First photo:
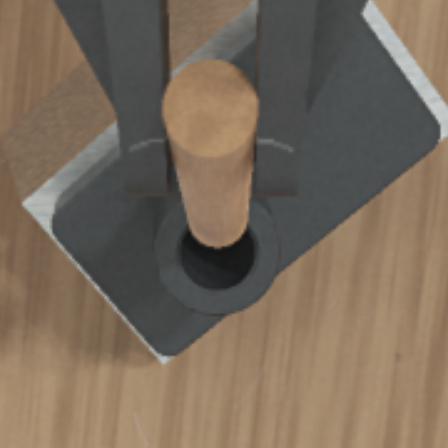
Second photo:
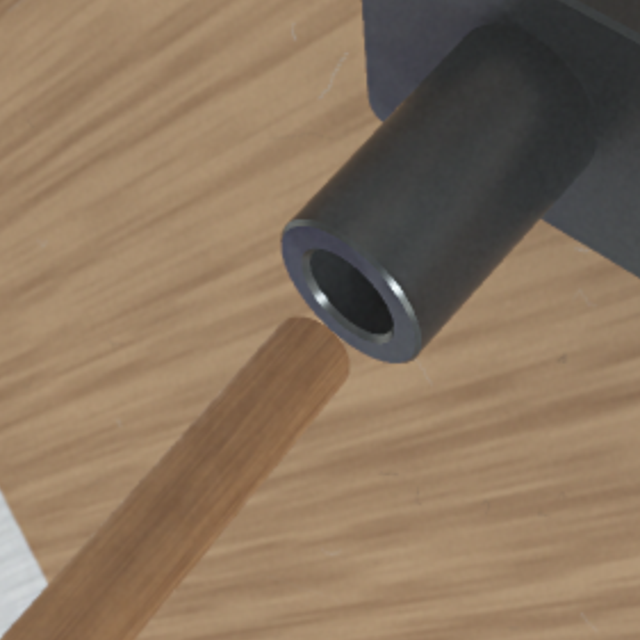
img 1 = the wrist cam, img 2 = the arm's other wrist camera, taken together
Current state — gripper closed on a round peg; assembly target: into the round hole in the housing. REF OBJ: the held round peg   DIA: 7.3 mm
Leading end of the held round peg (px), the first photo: (217, 216)
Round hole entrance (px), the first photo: (217, 254)
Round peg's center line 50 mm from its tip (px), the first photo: (212, 145)
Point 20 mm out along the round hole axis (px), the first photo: (225, 298)
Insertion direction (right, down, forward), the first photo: [-0.03, -0.47, 0.88]
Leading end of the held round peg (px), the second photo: (312, 354)
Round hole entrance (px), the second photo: (347, 297)
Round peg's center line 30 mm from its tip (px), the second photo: (113, 587)
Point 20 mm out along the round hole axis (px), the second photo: (204, 452)
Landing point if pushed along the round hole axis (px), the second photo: (380, 280)
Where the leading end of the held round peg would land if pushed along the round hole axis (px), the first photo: (214, 199)
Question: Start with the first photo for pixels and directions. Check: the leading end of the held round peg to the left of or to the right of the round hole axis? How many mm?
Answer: Left, 0.5 mm
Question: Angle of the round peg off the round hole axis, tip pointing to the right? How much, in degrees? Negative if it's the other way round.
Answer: 3
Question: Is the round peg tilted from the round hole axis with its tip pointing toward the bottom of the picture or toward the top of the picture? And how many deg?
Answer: Down, 20°
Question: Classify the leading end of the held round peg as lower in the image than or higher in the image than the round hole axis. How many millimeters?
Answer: Higher, 7.1 mm
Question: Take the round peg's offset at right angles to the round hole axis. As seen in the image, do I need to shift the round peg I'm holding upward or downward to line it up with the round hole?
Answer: downward
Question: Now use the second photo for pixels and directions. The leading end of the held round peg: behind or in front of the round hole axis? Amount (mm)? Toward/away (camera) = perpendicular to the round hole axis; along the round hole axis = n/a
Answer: In front, 7.0 mm
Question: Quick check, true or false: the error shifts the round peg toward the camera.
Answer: True
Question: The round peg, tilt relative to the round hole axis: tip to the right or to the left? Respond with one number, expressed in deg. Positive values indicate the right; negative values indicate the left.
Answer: -1
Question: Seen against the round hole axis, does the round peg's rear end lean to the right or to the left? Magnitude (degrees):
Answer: Right, 1°
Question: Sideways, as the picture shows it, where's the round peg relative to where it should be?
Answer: Too far right
